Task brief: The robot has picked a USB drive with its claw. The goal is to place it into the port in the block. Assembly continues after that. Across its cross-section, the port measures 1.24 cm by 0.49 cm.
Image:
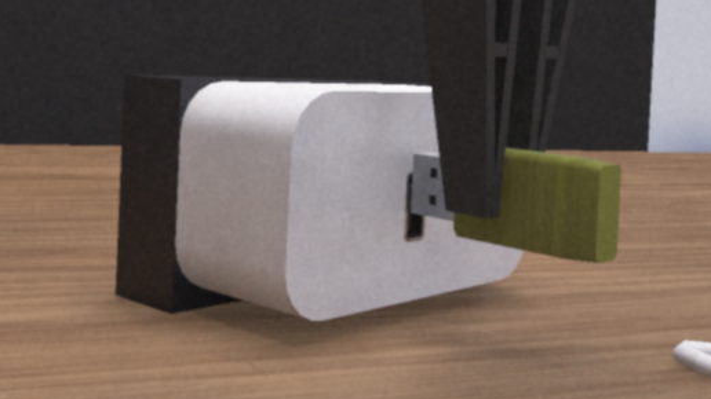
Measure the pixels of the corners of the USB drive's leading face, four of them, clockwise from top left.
(412, 152), (428, 151), (425, 211), (410, 213)
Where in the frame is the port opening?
(415, 206)
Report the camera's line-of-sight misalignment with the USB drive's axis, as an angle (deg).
48.6°
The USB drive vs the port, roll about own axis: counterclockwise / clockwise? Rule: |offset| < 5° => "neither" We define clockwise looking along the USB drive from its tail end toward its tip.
neither
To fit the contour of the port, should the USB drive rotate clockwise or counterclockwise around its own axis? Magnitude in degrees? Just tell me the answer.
clockwise, 0.5°
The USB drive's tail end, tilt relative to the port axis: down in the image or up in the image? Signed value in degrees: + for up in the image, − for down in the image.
-0.6
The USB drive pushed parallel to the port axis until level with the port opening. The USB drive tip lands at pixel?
(413, 181)
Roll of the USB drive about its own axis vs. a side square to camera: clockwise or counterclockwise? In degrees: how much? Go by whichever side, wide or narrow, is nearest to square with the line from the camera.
counterclockwise, 9.7°
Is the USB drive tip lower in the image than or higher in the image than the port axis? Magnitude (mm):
higher, 4.9 mm
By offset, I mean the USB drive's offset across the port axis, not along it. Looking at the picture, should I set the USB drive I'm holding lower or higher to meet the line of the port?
lower
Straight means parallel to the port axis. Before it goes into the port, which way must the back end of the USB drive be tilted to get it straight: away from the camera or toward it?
The back end must be tilted 3.2° away from the camera.
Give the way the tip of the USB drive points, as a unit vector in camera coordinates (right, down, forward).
[-0.69, -0.05, 0.72]
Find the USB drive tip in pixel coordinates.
(419, 182)
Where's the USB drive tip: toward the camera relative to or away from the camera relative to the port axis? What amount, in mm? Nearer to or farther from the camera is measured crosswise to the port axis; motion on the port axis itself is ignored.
toward, 2.0 mm
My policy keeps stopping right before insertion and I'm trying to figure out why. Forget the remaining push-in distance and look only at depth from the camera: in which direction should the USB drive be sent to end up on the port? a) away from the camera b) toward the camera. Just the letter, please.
a
